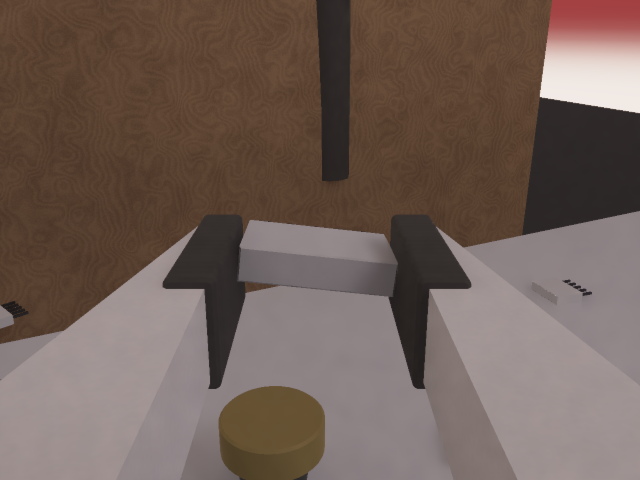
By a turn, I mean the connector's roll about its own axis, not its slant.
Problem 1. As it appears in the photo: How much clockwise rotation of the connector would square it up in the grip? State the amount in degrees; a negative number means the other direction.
-7
